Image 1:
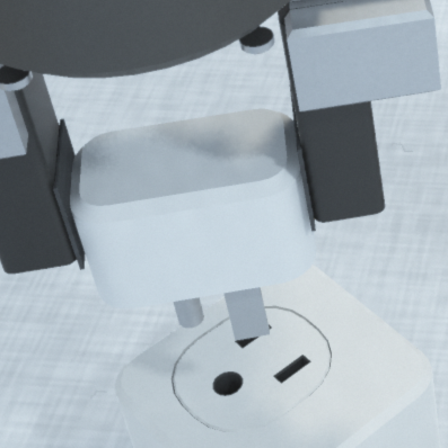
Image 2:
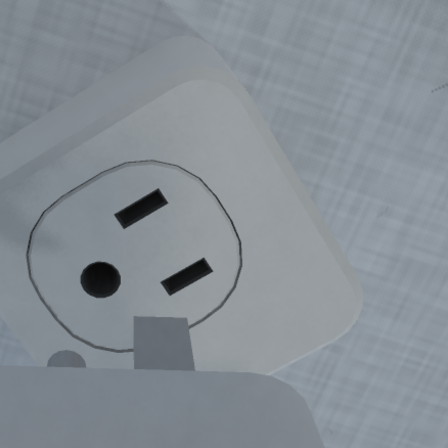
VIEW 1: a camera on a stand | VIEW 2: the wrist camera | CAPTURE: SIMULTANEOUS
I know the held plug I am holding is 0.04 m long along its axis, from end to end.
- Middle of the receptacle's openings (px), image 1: [251, 366]
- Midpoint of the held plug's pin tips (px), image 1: [223, 314]
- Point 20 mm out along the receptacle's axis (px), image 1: [236, 298]
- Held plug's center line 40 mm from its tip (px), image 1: [183, 156]
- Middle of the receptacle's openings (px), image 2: [134, 260]
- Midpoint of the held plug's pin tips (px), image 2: [115, 366]
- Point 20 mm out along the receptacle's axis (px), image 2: [136, 333]
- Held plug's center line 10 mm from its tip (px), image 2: [114, 419]
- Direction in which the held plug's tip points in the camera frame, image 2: [0.01, -0.29, 0.96]
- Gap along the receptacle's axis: 21 mm
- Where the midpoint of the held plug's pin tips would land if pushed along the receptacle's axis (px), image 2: [117, 286]
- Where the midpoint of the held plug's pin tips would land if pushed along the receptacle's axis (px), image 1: [240, 385]
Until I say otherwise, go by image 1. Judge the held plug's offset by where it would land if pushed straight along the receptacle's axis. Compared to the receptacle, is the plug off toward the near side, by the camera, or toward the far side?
Toward the near side, 4 mm.
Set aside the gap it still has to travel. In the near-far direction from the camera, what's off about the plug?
It's too near the camera.
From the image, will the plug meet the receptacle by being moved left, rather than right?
No
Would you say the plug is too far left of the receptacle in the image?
Yes
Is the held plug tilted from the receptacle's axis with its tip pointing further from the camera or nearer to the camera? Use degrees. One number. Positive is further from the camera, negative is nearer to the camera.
0
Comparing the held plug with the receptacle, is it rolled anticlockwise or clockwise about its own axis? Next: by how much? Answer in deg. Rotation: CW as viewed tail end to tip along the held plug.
Clockwise, 34°
